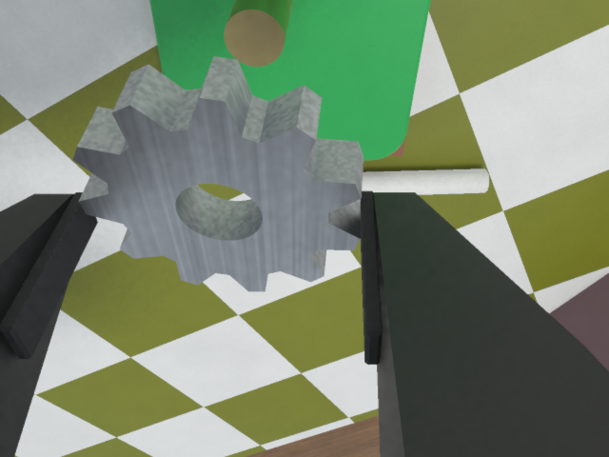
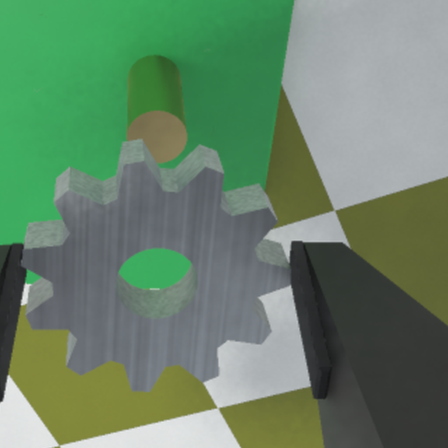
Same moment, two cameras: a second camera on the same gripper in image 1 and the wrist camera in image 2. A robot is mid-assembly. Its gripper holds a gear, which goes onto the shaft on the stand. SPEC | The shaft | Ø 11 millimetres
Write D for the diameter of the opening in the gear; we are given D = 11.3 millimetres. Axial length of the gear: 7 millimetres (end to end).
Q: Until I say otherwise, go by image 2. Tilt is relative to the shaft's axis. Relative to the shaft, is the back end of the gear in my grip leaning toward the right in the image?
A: Yes
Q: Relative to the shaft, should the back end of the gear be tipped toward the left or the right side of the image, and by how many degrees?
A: Toward the left side, 3 degrees
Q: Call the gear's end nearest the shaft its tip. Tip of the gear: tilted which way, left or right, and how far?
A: 3° to the left
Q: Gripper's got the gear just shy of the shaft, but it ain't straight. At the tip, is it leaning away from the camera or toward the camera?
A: Away
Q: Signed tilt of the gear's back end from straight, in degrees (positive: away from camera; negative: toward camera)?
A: -6°
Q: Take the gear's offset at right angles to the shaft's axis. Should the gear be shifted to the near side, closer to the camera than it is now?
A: No
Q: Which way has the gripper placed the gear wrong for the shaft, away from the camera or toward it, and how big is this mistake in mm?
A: Toward the camera, 1 mm.
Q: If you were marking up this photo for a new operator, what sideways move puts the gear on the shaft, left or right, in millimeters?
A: Right, 1 mm
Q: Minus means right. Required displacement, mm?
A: -1 mm
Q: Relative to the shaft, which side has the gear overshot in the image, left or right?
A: Left
